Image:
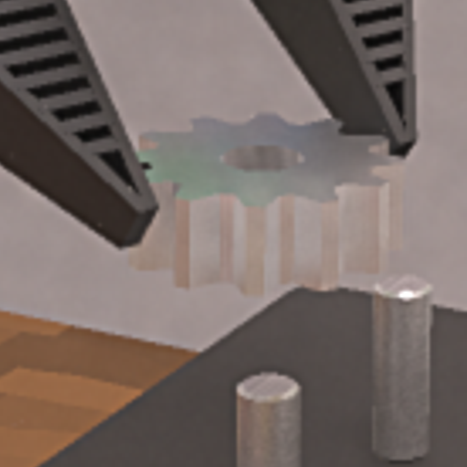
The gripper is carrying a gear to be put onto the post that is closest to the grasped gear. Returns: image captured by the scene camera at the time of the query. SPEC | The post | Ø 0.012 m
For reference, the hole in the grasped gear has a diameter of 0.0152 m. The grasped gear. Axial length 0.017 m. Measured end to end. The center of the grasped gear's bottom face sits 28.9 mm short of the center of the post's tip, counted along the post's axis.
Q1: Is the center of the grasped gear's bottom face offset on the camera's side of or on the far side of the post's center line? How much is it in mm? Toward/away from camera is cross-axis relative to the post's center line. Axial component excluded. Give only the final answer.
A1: 0.8 mm to the far side

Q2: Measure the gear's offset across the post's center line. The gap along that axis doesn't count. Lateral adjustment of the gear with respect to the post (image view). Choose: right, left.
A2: Right

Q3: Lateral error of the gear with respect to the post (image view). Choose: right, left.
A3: Left

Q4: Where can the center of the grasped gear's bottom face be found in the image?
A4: (261, 243)

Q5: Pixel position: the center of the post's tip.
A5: (268, 384)

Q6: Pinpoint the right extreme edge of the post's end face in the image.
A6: (294, 384)

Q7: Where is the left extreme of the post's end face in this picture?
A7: (241, 385)

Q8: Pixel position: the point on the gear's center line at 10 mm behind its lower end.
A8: (261, 194)

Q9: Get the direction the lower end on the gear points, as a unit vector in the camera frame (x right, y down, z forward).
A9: [-0.04, 0.96, 0.29]

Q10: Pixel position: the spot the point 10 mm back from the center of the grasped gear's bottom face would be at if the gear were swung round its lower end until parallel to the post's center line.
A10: (261, 194)

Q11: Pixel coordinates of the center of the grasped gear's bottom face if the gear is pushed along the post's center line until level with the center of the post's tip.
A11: (261, 383)
